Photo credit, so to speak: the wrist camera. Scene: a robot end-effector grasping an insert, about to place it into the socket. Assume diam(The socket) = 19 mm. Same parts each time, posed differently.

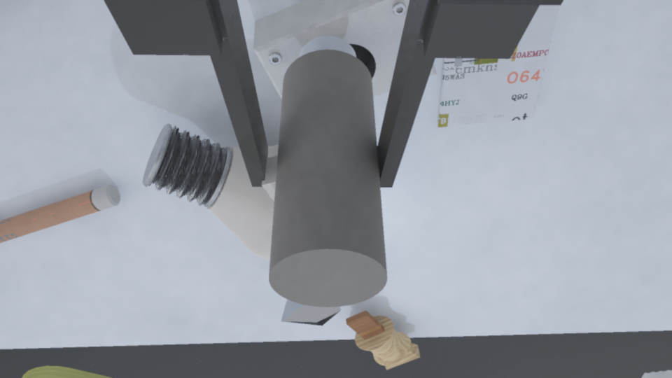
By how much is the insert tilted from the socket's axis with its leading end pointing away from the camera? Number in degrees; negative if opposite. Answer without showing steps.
-8

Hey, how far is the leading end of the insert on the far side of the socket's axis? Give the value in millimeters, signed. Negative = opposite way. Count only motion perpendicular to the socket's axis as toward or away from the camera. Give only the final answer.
-9.6
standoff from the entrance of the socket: 7.5 mm

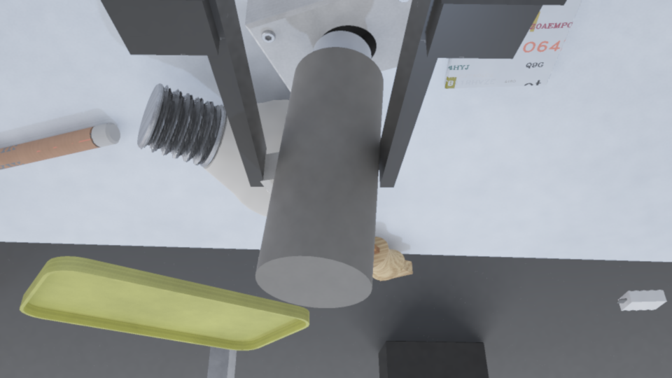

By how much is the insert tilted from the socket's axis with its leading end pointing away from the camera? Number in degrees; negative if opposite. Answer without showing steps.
+5
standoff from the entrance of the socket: 2.5 mm

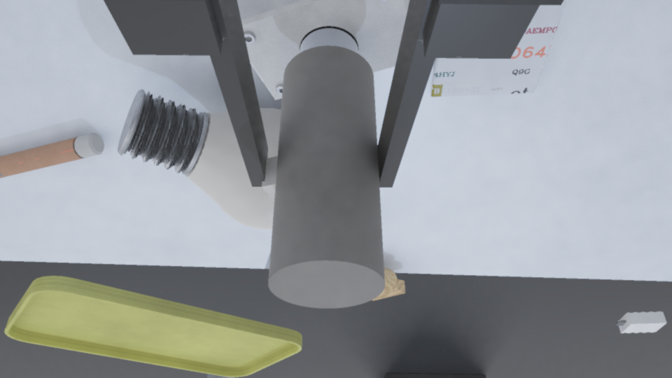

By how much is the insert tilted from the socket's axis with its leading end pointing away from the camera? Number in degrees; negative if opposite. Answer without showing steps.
0

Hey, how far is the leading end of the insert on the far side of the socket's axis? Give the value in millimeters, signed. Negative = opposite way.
+0.1
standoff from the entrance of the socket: 0.2 mm

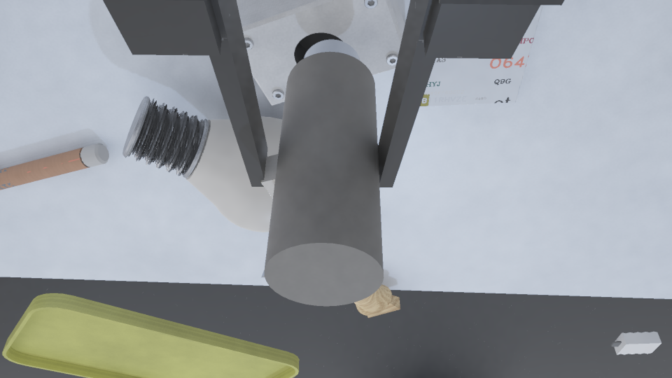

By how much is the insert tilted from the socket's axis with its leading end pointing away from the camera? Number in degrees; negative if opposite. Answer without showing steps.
+2

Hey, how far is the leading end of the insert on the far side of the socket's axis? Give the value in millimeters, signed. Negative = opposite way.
-4.8
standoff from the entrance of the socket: 9.9 mm
